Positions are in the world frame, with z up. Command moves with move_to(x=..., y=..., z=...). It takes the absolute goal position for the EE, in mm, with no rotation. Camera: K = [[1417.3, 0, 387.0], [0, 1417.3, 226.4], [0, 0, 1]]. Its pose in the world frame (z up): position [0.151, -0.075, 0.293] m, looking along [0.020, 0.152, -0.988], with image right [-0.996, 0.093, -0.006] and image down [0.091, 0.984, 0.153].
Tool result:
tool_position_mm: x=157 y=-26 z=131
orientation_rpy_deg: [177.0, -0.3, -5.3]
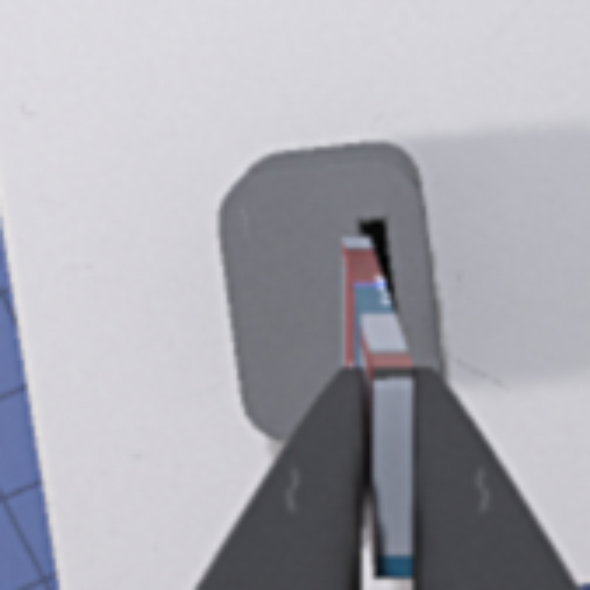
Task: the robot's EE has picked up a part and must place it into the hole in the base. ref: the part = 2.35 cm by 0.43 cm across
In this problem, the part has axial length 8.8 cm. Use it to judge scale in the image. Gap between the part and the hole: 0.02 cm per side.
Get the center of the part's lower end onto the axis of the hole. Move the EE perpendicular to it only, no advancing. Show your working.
Now at x=157 y=-26 z=131
Move by x=-4 y=0 z=0
x: 157 - 4 = 153
y: -26 + 0 = -26
z: 131 + 0 = 131
Final answer: move_to(x=153, y=-26, z=131)
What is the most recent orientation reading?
[177.0, -0.3, -5.3]
